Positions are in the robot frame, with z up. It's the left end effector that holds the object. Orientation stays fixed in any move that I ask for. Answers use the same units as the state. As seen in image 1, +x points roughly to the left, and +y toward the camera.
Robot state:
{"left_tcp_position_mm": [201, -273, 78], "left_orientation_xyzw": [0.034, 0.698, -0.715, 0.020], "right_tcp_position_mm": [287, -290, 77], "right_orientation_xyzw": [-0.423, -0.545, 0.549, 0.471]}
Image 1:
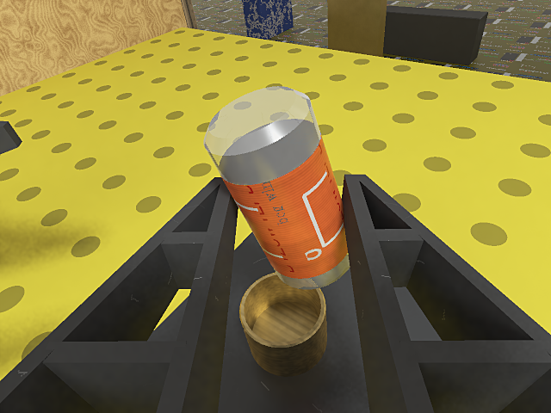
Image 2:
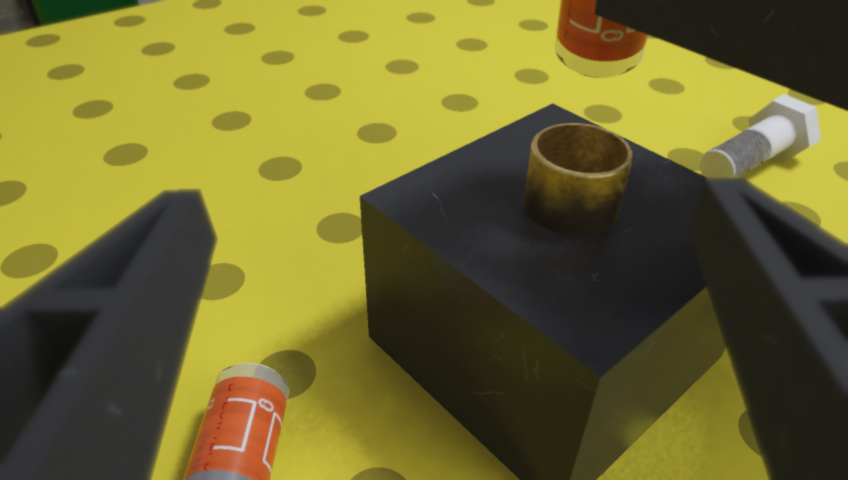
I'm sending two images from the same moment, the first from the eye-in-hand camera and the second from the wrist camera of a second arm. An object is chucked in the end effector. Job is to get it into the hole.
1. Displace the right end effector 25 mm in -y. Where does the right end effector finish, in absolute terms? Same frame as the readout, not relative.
[287, -315, 77]
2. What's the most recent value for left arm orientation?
[0.034, 0.698, -0.715, 0.020]
